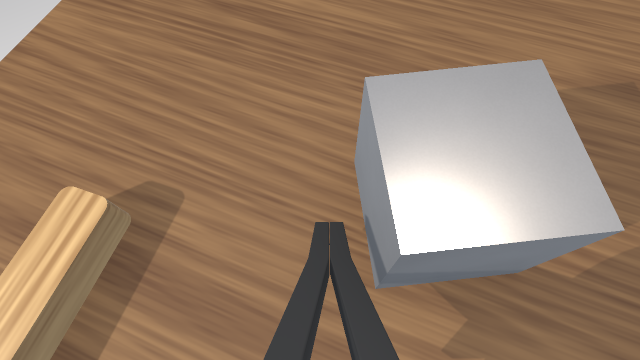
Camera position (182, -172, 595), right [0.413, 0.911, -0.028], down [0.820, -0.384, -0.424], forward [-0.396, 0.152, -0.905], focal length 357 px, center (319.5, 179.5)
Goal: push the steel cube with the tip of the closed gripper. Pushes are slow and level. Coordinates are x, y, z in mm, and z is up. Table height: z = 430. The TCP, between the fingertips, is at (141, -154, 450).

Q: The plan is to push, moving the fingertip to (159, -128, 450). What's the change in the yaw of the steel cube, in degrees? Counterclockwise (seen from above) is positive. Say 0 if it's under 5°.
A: 17

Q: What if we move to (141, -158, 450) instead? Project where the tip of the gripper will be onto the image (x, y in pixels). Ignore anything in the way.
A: (319, 235)

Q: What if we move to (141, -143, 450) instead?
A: (353, 220)

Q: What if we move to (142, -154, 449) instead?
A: (329, 231)

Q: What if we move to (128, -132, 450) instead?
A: (362, 184)

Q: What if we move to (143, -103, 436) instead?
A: (427, 199)
